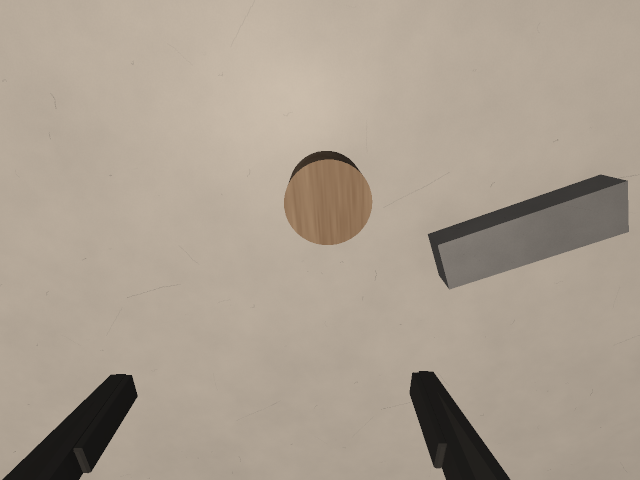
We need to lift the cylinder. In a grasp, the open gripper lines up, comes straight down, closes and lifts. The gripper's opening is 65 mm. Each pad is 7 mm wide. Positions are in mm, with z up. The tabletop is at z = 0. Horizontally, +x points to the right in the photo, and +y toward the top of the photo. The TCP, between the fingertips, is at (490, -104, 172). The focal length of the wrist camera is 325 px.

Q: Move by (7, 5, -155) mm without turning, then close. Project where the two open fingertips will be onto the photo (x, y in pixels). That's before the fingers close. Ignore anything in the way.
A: (262, 197) and (358, 197)

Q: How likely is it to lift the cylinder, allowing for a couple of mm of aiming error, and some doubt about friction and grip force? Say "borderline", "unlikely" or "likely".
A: unlikely
